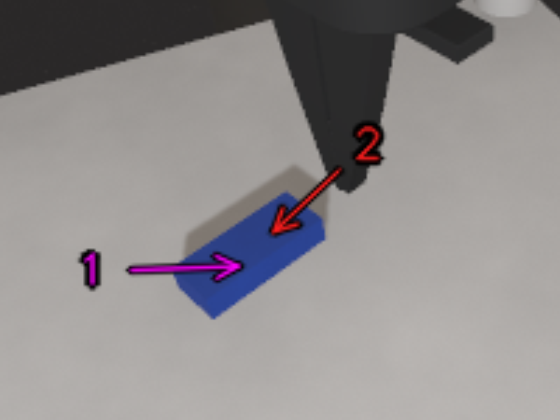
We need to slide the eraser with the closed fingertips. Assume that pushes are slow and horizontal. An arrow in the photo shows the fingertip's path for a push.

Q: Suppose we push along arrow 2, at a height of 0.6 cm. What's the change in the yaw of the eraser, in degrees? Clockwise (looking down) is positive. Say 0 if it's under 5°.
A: 0
